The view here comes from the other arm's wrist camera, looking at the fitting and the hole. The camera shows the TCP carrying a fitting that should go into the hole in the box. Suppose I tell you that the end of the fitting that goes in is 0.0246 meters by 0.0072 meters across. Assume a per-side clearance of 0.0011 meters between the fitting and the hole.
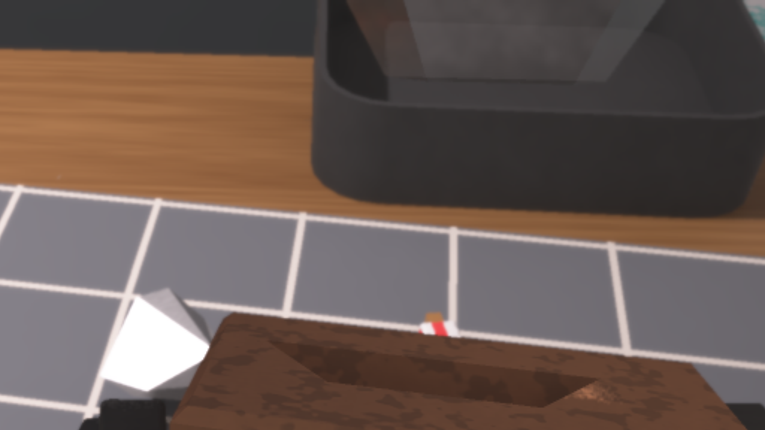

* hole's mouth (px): (431, 375)
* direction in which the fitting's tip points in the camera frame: [-0.01, 0.95, 0.32]
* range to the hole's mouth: 9.6 cm
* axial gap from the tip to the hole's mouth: 23.9 mm
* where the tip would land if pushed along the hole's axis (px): (450, 370)
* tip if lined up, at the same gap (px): (475, 81)
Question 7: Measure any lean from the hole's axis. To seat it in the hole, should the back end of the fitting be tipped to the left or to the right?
right
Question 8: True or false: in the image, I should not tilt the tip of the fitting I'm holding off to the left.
False
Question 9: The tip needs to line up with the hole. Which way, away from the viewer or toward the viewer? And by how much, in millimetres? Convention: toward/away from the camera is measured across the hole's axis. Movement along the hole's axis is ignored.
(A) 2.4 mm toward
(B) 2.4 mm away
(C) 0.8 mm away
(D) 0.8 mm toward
A
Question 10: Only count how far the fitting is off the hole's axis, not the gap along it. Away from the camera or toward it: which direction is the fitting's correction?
Toward the camera.
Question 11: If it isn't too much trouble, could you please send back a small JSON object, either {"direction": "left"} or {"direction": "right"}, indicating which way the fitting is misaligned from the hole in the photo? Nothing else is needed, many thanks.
{"direction": "right"}
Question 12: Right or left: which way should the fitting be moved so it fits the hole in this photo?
left
